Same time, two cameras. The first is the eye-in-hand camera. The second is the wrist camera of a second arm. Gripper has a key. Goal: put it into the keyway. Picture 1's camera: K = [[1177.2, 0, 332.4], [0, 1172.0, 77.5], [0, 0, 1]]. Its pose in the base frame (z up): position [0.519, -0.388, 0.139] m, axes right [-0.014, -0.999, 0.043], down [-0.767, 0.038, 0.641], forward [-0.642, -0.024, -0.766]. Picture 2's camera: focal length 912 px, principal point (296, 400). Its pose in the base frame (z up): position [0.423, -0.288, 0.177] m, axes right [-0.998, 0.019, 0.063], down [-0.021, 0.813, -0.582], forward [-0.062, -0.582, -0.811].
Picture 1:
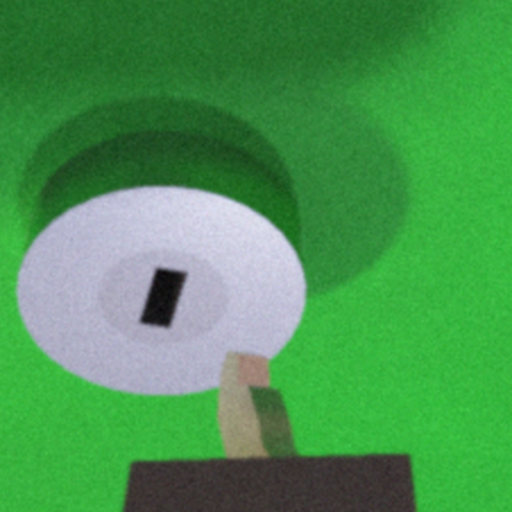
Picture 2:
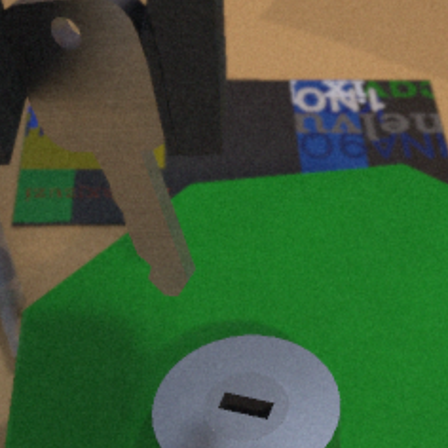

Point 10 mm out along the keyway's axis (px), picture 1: (158, 369)
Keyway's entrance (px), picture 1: (163, 297)
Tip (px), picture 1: (238, 362)
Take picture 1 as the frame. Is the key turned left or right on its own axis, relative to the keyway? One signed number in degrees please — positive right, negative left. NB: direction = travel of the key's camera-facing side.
2.0
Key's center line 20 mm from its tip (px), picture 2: (129, 172)
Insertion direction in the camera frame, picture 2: [0.05, 0.61, 0.79]
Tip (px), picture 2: (175, 290)
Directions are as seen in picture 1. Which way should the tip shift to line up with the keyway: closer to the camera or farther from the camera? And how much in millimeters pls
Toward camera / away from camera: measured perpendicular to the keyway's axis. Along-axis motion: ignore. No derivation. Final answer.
9.9 mm farther
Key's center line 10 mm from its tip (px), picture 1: (259, 436)
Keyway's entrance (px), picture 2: (246, 405)
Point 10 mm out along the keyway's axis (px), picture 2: (240, 365)
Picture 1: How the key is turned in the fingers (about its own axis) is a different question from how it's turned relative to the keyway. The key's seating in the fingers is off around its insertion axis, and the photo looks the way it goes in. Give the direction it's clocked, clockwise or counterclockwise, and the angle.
clockwise, 20.5°
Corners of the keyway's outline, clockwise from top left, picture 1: (156, 266), (188, 272), (169, 328), (138, 323)
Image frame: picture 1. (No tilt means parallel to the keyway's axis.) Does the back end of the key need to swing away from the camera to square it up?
Yes
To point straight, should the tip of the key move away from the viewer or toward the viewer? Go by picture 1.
toward
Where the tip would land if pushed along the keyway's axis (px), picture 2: (192, 368)
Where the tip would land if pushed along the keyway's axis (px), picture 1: (236, 227)
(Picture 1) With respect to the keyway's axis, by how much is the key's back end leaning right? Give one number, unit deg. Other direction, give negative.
8.4
